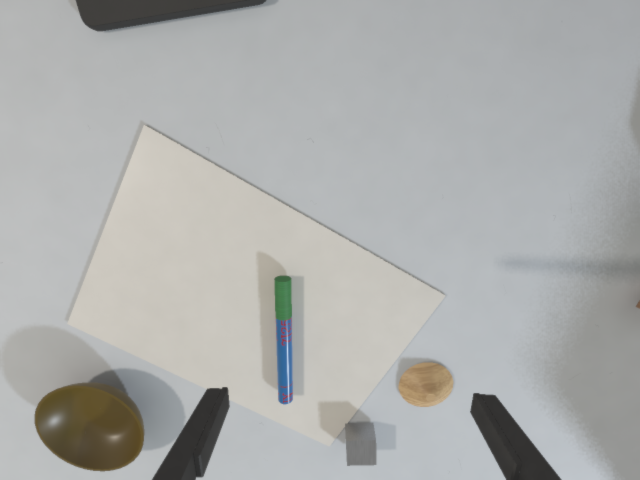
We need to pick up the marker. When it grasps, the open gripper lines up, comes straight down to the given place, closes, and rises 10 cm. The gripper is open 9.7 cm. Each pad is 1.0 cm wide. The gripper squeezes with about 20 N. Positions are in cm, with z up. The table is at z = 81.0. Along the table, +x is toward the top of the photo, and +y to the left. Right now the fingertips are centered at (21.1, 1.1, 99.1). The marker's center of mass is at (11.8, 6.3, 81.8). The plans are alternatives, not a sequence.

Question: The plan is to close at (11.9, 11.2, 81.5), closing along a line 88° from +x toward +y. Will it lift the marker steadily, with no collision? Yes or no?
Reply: No

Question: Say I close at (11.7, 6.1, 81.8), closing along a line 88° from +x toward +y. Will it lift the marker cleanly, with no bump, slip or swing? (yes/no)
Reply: yes

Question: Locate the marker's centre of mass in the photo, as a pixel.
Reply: (284, 342)

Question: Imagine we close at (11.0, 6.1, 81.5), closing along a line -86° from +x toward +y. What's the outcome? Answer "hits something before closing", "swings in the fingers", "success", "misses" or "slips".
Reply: success

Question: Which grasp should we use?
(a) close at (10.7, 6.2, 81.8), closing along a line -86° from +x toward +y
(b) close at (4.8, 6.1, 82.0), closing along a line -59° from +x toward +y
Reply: (a)

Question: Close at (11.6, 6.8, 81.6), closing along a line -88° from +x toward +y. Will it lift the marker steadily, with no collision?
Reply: Yes.

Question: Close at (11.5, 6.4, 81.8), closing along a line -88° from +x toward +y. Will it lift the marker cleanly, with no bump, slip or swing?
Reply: Yes.

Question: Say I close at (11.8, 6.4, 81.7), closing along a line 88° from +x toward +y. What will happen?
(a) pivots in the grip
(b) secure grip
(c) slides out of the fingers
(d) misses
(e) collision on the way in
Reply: b
